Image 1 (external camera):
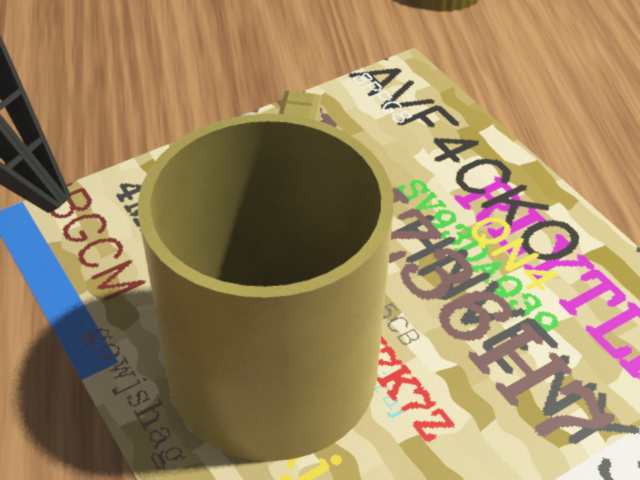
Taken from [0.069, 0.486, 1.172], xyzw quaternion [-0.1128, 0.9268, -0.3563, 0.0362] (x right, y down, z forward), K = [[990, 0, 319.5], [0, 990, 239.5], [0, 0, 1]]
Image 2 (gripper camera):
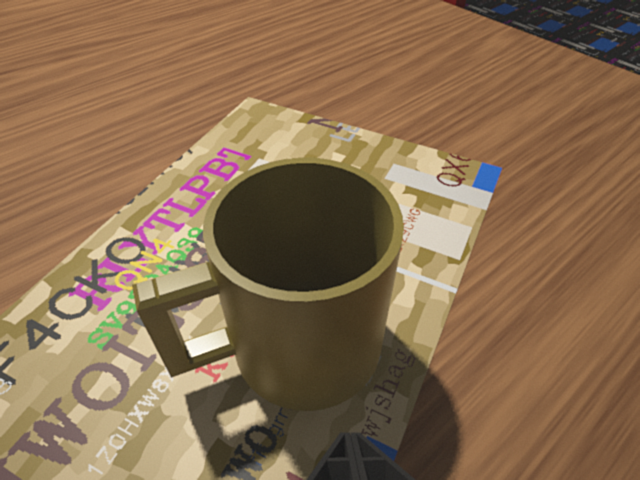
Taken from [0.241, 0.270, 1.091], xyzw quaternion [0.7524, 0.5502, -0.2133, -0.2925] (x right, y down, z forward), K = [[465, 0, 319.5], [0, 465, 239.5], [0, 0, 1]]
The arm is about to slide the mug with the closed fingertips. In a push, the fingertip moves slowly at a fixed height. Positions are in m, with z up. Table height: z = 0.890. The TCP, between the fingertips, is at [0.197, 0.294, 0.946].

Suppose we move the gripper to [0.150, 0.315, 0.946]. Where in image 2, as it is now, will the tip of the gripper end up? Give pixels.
[359, 303]

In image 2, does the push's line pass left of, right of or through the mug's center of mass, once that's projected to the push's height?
Right of it

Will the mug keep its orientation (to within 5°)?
No
